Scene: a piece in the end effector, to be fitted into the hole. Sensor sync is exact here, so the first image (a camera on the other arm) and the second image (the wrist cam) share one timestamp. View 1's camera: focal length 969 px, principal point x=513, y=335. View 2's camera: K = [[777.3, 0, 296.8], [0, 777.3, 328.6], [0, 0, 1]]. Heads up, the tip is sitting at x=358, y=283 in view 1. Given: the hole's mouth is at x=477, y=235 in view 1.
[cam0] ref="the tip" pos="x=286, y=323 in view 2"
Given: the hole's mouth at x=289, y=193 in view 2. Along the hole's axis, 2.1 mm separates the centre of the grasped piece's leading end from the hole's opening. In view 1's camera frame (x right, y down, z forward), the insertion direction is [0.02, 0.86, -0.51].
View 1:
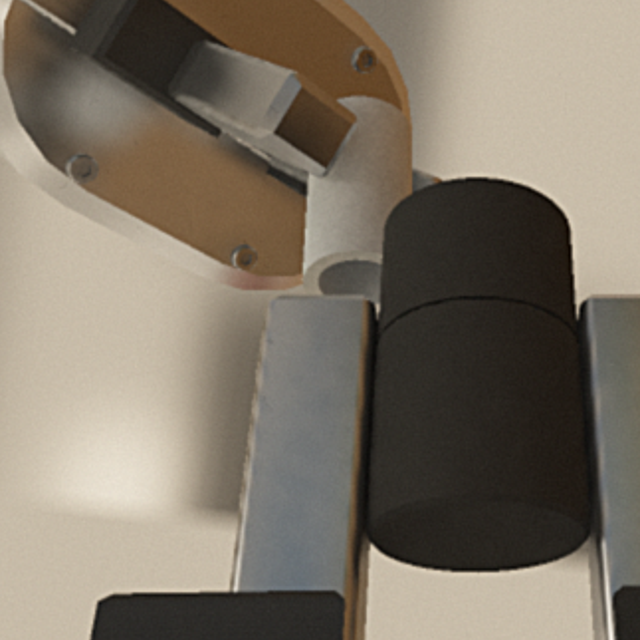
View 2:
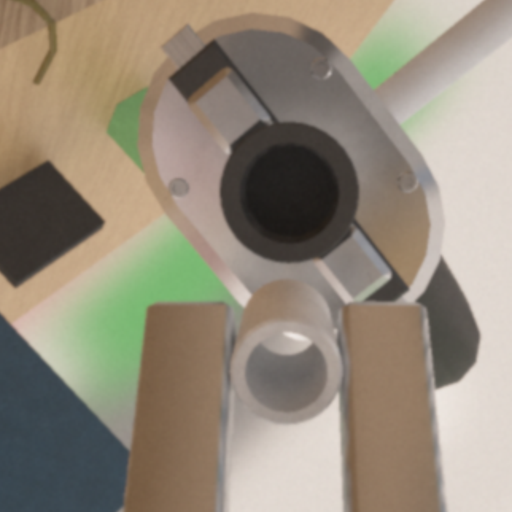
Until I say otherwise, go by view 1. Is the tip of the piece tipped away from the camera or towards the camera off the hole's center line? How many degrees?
towards, 1.2°
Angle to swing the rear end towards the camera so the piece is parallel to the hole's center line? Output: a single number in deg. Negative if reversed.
1.2
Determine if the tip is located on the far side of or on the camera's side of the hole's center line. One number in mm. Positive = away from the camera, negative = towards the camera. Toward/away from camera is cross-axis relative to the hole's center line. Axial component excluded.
14.8
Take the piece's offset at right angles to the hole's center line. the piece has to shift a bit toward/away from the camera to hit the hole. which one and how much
toward, 14.8 mm
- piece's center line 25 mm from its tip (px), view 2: x=286, y=366
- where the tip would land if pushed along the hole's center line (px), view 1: x=357, y=296
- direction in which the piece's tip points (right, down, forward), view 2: [-0.01, -0.24, 0.97]
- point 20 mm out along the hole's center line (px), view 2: x=288, y=198
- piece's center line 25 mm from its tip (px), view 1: x=361, y=144
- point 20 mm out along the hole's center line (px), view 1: x=477, y=113
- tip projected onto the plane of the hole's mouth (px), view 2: x=286, y=320
